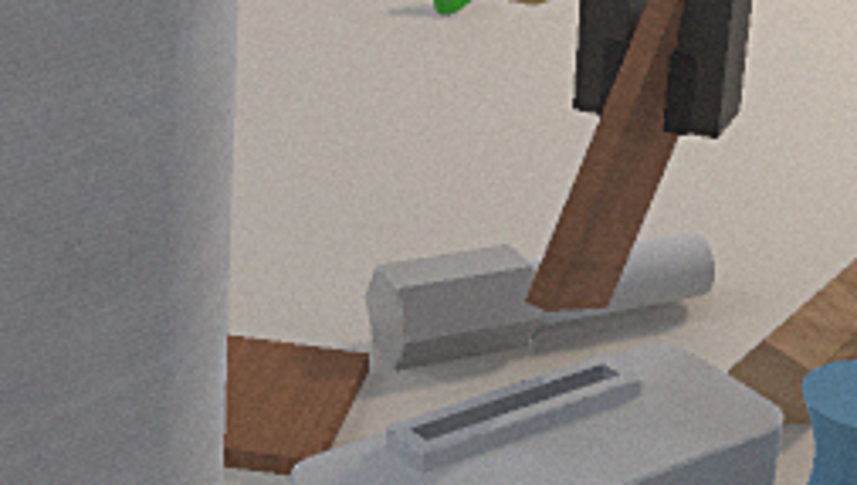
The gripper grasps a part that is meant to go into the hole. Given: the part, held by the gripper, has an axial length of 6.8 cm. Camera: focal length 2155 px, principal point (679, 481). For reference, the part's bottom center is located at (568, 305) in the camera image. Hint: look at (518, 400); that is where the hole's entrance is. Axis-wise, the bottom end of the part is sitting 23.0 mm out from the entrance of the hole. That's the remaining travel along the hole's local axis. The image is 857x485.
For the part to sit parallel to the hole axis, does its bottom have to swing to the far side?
yes
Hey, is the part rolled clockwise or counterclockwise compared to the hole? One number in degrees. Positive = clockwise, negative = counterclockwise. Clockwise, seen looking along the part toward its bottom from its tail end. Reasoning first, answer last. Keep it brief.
Across its bottom, its midline runs from (557, 300) to (579, 310)
Matched to the hole, that would run from (560, 300) to (576, 309)
So it's rolled about 31° counterclockwise
Answer: -31
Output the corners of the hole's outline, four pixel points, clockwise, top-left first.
(409, 428), (603, 363), (620, 374), (426, 441)
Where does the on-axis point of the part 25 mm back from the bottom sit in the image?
(613, 196)
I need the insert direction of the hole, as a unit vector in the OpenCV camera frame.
[-0.09, 0.85, 0.52]
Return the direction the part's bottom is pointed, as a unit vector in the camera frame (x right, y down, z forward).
[-0.39, 0.91, 0.16]
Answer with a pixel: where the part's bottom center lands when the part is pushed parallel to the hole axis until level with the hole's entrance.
(561, 398)
